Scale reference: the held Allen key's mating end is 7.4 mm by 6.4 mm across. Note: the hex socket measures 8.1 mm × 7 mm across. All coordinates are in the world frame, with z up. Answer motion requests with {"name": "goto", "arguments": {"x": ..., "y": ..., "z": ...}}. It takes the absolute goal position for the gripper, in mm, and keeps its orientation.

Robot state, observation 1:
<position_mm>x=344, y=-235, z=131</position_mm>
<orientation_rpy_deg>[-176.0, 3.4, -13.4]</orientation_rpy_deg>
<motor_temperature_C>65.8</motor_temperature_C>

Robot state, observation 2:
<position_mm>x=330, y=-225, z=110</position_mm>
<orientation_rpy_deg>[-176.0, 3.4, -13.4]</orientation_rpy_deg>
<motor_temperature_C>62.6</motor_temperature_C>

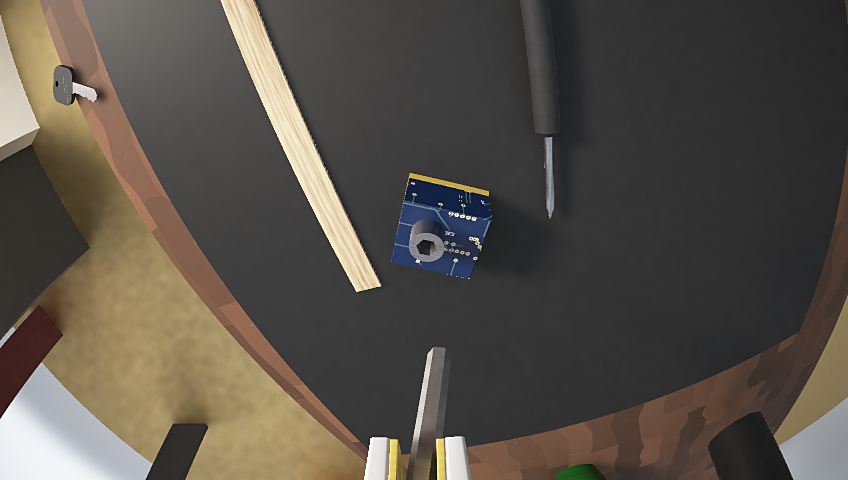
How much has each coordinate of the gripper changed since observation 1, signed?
x=-14, y=10, z=-21

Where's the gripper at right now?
x=330, y=-225, z=110

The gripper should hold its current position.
{"name": "goto", "arguments": {"x": 330, "y": -225, "z": 110}}
